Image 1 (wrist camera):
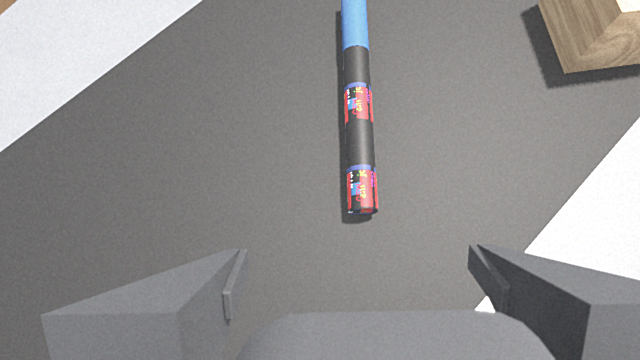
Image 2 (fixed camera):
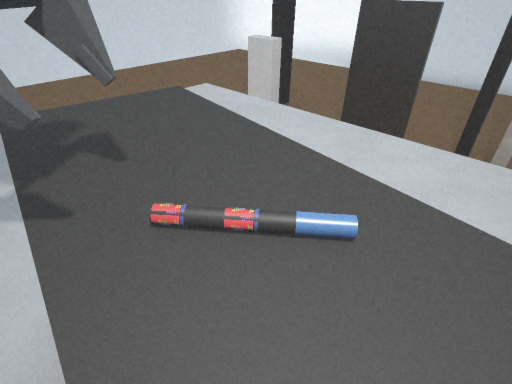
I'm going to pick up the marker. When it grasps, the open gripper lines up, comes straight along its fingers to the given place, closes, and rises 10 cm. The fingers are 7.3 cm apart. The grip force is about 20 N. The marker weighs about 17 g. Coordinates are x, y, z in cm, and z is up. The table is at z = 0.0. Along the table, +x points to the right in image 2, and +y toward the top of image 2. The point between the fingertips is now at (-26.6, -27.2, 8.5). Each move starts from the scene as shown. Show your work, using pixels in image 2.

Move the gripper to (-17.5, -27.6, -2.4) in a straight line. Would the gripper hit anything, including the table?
Path of the gripper's tip: (79, 99) to (234, 239)
Height above the table: 8.5 cm to -2.4 cm
After 10.9 cm, a finger hits the table at (187, 252).
Answer: Yes

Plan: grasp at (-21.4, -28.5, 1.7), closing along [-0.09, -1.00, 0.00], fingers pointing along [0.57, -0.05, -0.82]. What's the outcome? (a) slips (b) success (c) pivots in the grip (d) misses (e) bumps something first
Open fingertips: (156, 240) and (189, 176)
Their height above the table: 1.7 cm
Way in: clear.
The fingers overlap it by 0.2 cm from their tips.
They meet a corner or a slope.
That's too steep for friction to hold.
Answer: a

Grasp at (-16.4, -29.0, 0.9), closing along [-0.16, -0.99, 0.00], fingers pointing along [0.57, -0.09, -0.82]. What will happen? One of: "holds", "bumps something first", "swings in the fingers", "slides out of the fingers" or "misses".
Open fingertips: (236, 256) and (256, 189)
Their height above the table: 0.9 cm
Way in: clear.
The fingers overlap it by 1.1 cm from their tips.
Width at the pads: 1.5 cm
Once gripped, the pads press on it about 5° from head-on.
Weight: about 17 g
Center of mass: (252, 220)
The pads can hold that.
Answer: holds

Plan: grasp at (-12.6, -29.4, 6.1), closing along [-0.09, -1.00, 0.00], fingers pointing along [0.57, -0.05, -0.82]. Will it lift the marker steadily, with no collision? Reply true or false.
Open fingertips: (316, 188) and (308, 130)
Their height above the table: 6.1 cm
Way in: clear.
Between the pads: nothing. They close 5.1 cm short of it.
Answer: false

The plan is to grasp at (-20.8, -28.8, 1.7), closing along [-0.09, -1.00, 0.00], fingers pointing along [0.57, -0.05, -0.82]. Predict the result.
Open fingertips: (166, 243) and (197, 178)
Their height above the table: 1.7 cm
Way in: clear.
The fingers overlap it by 0.2 cm from their tips.
They meet a corner or a slope.
That's too steep for friction to hold.
Answer: It slips out as the fingers close.
